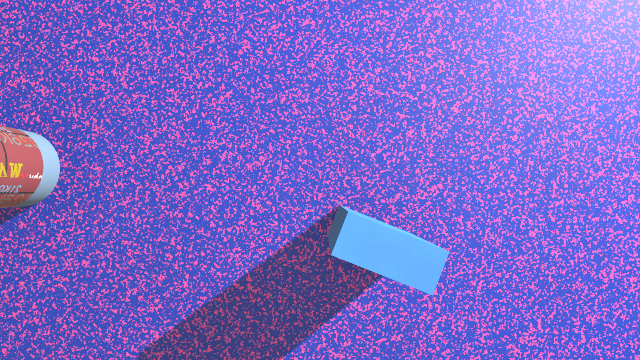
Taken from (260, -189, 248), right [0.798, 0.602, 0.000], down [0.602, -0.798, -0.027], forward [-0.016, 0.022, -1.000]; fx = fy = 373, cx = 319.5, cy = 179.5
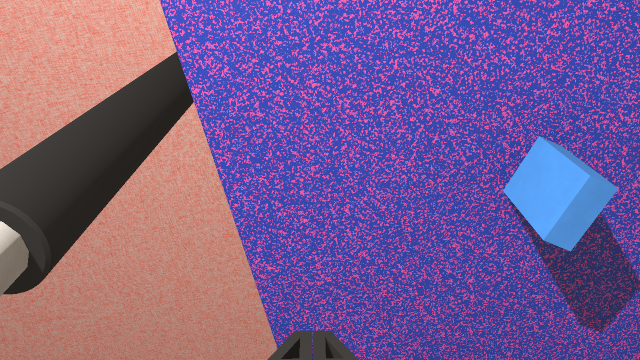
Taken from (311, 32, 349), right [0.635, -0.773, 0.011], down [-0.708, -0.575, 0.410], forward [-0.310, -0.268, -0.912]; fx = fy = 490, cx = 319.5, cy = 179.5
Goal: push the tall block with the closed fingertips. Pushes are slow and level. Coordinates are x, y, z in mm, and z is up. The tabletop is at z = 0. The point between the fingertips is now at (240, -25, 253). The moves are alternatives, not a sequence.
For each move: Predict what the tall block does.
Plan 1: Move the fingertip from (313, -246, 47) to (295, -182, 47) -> It starts to tip over.
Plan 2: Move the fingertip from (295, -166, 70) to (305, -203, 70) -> It starts to tip over.
